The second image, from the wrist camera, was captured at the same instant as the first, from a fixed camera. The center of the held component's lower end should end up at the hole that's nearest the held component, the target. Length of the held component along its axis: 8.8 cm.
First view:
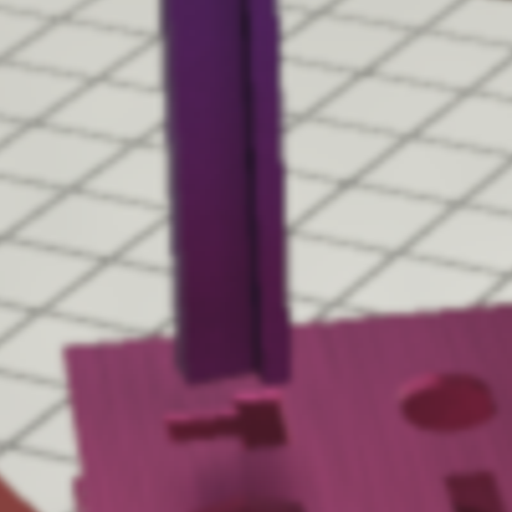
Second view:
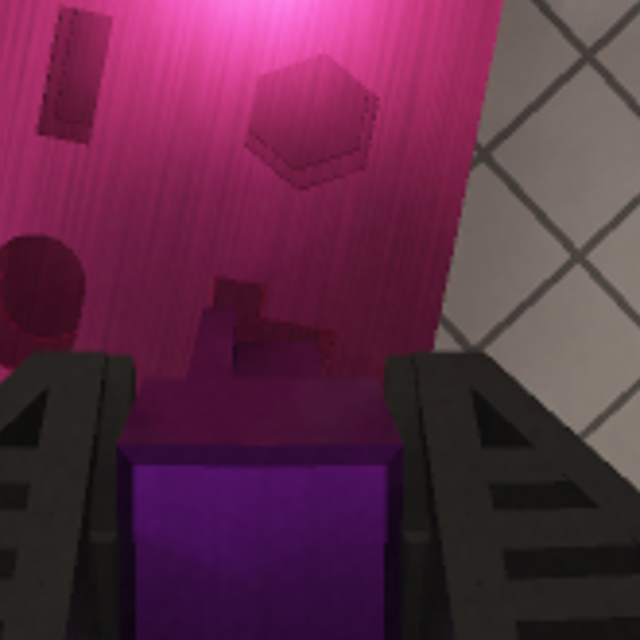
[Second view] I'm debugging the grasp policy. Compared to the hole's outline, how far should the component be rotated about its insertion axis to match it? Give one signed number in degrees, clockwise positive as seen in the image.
11°

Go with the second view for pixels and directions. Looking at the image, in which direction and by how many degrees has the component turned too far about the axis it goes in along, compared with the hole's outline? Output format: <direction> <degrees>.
counterclockwise 11

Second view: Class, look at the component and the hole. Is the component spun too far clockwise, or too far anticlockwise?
anticlockwise

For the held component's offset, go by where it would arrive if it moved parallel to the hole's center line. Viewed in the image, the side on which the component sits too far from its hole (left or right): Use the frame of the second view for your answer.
Left

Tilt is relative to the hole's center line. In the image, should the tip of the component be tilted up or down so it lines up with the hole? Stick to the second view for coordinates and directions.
up

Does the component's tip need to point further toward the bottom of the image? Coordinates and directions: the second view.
No

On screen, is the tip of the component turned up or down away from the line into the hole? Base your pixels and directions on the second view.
down
